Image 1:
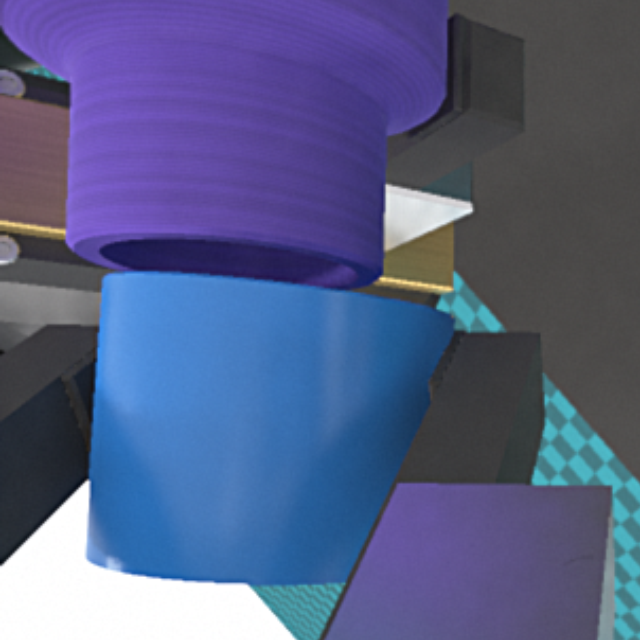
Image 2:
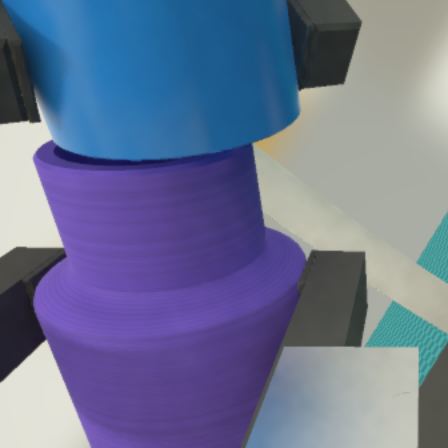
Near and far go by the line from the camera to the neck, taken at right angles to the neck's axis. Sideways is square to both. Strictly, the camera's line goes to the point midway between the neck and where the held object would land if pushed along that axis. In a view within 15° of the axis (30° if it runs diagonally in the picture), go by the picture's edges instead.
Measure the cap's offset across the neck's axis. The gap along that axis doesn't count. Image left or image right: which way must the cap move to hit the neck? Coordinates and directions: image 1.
Image left
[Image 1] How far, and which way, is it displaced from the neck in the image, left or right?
6.2 mm right
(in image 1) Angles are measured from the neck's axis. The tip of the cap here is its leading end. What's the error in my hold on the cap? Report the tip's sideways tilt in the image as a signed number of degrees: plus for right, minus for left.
2°
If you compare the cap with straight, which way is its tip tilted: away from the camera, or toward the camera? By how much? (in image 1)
Toward the camera, 4 degrees
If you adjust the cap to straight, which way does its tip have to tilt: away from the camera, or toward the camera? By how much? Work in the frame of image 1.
Away from the camera, 4 degrees
